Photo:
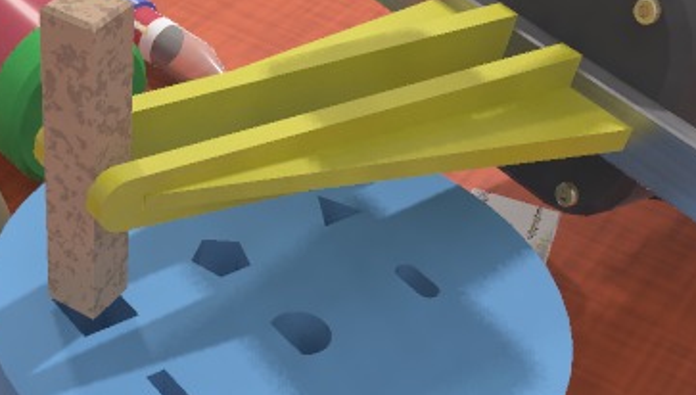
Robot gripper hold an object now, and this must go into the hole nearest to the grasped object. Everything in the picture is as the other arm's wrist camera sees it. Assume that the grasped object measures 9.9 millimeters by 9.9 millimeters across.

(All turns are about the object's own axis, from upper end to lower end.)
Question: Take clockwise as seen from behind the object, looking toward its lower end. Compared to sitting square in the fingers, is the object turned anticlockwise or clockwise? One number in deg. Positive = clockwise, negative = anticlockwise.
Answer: -20.9
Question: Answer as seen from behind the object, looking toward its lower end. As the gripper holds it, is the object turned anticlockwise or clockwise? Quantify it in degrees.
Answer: anticlockwise, 20.9°
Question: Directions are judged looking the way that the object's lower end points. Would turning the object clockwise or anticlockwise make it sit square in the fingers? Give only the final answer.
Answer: clockwise
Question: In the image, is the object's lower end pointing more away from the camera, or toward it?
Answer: away
